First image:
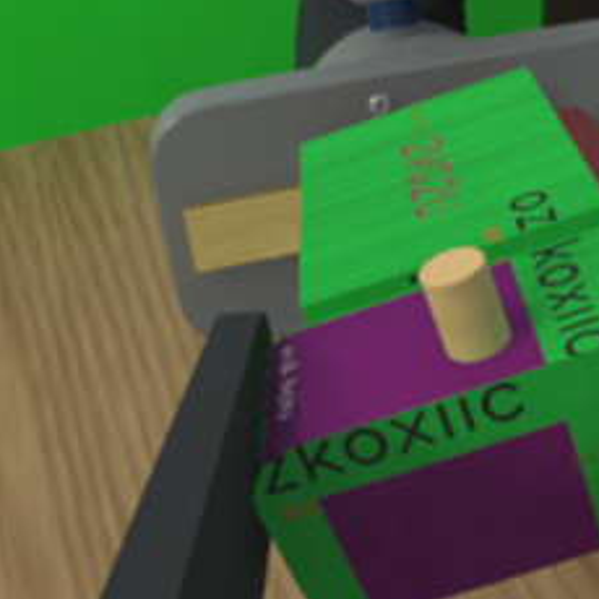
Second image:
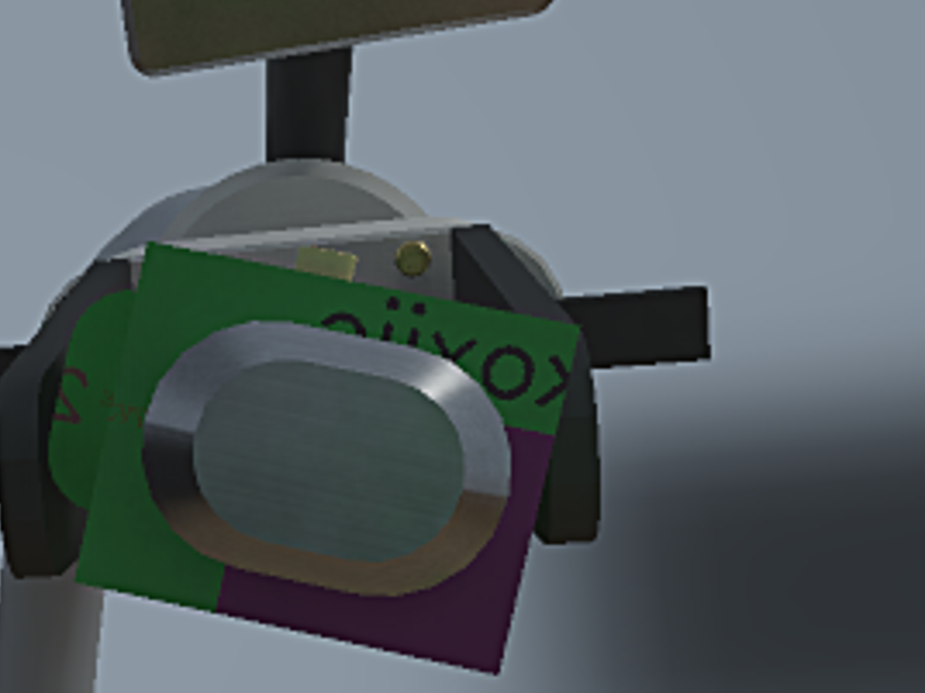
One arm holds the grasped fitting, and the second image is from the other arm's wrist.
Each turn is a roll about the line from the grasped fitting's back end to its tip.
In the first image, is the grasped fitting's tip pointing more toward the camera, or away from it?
away

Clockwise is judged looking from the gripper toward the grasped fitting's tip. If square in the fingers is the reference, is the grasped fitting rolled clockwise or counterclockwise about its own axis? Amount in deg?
counterclockwise, 16°

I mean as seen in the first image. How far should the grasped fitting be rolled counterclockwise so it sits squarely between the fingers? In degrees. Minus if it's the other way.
-16

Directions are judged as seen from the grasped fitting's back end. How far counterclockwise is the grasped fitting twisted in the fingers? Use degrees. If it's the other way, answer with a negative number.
16

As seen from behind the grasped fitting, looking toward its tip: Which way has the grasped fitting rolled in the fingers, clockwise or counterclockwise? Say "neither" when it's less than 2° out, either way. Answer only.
counterclockwise
